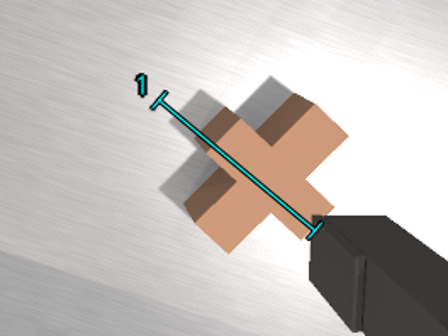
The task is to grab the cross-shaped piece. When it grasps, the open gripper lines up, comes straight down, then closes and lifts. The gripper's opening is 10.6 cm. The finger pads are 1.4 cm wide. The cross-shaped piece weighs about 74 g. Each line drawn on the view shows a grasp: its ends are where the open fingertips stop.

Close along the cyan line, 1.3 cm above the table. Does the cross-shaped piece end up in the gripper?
Yes
